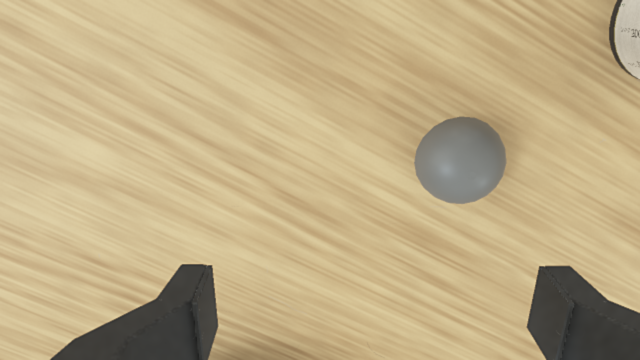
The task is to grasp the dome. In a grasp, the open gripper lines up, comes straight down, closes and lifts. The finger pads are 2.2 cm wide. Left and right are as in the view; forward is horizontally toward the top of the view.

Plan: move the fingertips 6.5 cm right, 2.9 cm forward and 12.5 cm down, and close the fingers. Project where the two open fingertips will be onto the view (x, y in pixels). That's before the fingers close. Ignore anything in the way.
[384, 107] and [565, 107]

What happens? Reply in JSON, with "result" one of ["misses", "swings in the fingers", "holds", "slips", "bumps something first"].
{"result": "misses"}

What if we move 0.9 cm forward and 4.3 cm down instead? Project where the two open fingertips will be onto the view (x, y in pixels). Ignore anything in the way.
[237, 206] and [488, 207]

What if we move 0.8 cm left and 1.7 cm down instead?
[202, 265] and [486, 266]

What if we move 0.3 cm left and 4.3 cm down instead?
[232, 228] and [478, 228]
